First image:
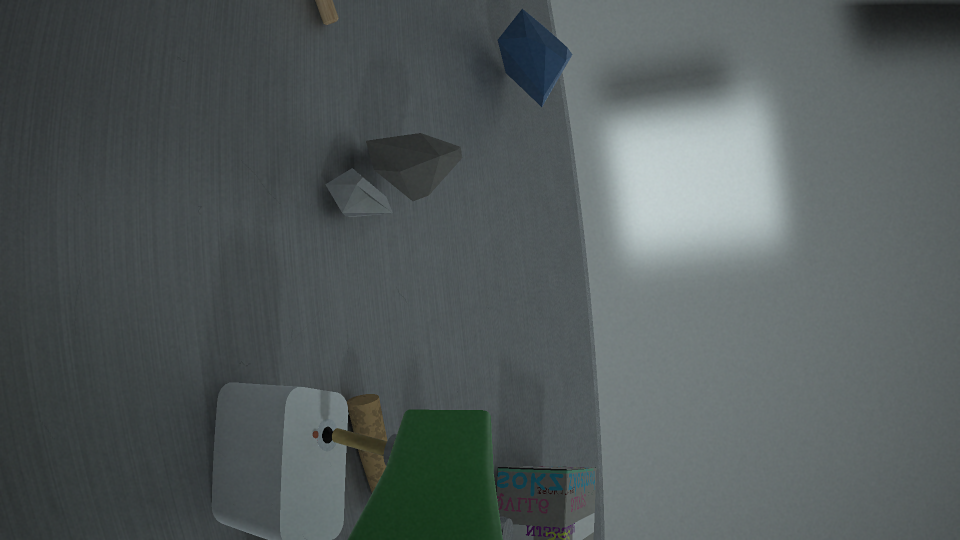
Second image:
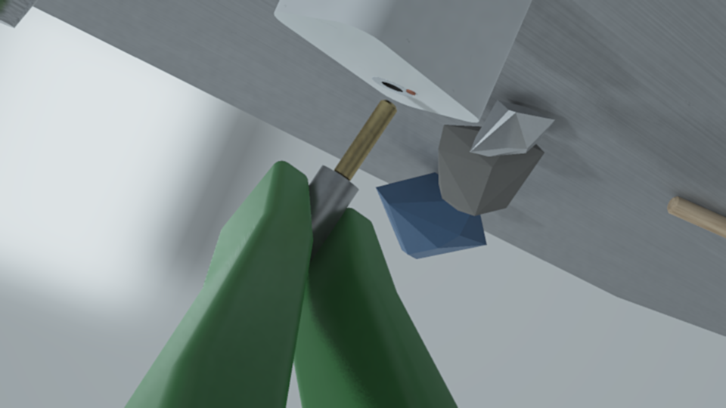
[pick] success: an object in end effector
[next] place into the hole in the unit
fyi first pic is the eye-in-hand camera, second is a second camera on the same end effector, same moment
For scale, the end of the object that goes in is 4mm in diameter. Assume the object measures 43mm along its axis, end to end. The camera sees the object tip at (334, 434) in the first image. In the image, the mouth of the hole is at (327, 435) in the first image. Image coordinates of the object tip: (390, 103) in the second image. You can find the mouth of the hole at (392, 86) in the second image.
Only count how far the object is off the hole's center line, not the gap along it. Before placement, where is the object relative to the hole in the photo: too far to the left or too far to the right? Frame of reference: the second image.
It's too far to the right.
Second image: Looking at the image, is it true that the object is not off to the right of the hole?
No
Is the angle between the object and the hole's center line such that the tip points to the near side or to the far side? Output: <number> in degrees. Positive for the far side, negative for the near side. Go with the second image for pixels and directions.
2
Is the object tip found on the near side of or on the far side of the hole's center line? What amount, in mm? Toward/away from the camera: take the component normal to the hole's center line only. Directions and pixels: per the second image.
0 mm
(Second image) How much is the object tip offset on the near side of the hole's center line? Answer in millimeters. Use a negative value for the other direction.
0
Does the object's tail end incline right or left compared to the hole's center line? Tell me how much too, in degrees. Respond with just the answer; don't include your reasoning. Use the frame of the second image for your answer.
10° left
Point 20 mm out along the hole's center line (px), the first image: (387, 441)
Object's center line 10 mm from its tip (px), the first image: (365, 443)
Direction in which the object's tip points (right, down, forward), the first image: [-0.94, -0.07, 0.35]
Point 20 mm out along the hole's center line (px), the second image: (352, 177)
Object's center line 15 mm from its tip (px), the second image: (349, 165)
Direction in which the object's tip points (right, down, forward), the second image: [0.55, -0.83, 0.09]
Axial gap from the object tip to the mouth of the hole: 3 mm
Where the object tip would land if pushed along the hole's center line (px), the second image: (397, 88)
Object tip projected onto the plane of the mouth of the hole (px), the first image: (325, 433)
